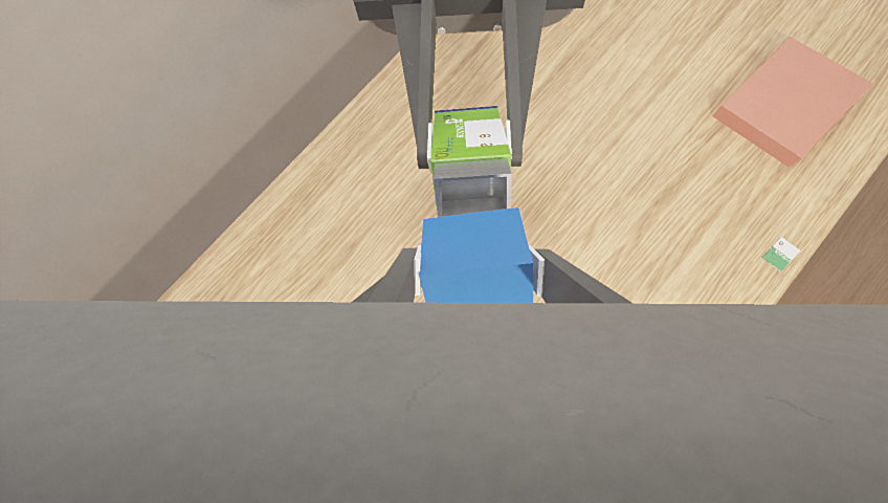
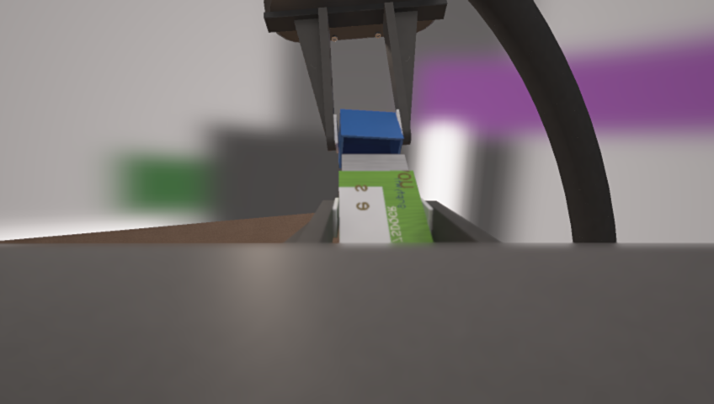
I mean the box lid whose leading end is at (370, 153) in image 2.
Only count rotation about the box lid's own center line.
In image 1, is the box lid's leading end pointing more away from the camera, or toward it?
Away
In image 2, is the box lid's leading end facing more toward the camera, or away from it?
Toward
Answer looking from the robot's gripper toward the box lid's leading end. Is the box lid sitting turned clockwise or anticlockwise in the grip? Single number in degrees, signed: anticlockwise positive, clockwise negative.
9
